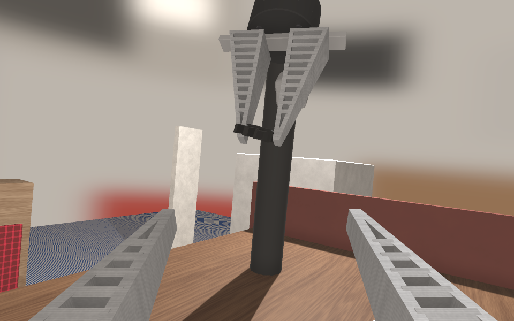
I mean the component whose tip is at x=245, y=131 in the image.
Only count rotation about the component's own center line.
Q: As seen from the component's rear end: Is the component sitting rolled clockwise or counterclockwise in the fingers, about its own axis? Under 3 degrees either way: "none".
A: Counterclockwise
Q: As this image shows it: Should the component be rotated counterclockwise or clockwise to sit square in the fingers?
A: Counterclockwise
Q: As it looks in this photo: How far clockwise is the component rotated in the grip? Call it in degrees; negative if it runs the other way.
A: 13.6
